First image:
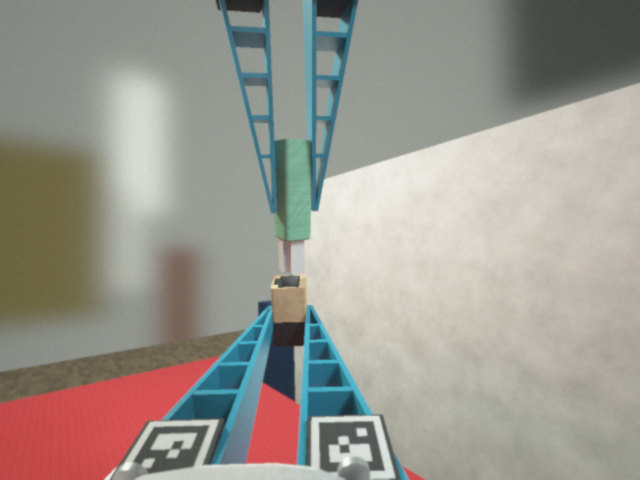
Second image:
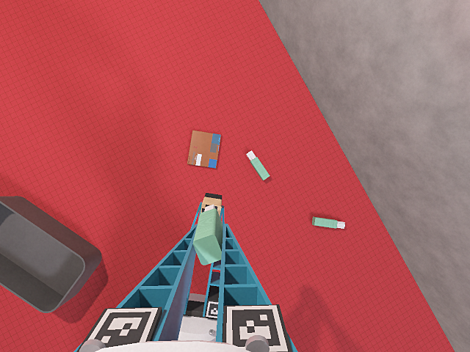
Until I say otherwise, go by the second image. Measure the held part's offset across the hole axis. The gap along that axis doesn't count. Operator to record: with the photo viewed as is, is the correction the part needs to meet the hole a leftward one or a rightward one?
Leftward
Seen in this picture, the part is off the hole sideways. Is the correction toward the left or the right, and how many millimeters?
Toward the left, 1 mm
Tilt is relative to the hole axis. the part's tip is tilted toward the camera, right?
no
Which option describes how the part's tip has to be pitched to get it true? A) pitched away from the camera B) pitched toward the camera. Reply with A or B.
B
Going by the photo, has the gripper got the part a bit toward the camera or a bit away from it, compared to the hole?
A bit toward the camera, 3 mm.
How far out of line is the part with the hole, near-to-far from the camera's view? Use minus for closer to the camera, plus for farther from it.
-3 mm
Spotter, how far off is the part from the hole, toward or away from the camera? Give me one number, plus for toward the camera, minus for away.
+3 mm
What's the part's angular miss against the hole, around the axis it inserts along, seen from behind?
29 degrees counterclockwise
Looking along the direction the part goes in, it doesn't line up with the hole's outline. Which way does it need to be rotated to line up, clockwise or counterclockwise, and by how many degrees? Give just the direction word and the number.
clockwise 29
